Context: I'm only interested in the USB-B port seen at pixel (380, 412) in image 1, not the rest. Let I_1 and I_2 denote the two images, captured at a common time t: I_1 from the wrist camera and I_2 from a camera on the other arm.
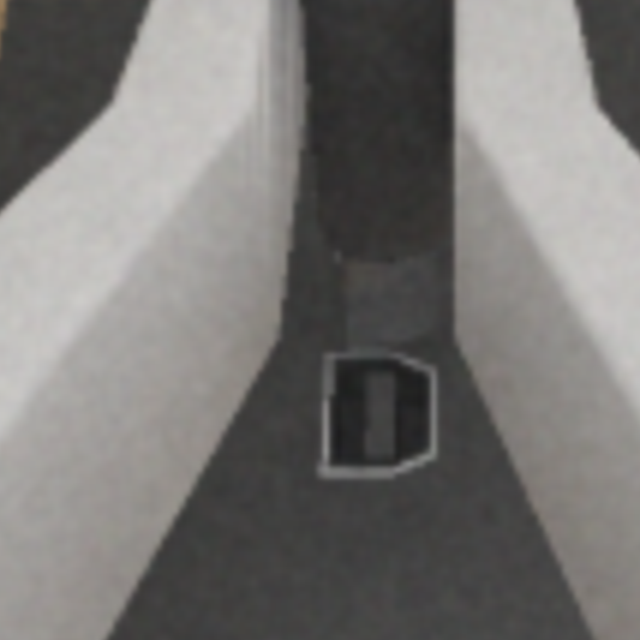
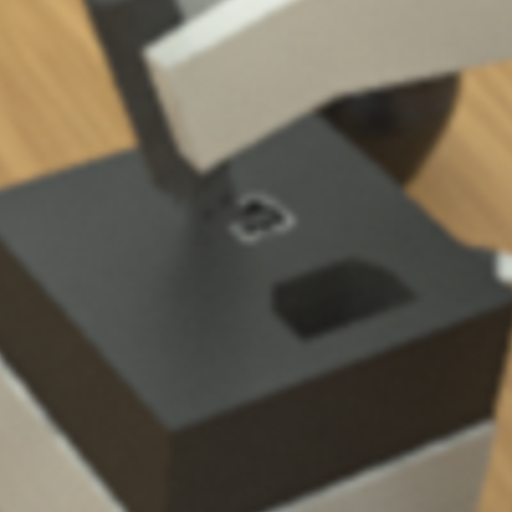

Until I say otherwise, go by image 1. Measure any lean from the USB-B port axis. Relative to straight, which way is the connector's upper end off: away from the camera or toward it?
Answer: Its upper end is off away from the camera.
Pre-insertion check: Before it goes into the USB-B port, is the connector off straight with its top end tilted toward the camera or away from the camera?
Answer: Its top end is tilted 20° away from the camera.
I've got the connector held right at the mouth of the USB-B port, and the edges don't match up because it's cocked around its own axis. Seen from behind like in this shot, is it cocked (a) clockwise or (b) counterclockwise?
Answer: b
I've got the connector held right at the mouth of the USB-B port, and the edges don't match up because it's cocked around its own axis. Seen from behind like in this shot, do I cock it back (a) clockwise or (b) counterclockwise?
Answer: a
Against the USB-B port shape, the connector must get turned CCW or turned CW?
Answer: CW
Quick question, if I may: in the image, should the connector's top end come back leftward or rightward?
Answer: It should come back 4° leftward.
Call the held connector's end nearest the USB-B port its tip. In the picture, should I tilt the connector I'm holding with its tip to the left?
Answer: No
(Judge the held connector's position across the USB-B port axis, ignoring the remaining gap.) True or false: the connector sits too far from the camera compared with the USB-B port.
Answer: True
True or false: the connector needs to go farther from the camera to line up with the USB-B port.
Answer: False
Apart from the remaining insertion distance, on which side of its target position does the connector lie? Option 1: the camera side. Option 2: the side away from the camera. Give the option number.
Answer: 2
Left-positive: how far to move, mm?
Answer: 2.0 mm
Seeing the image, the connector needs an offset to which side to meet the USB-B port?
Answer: The left
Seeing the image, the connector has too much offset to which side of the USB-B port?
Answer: The right
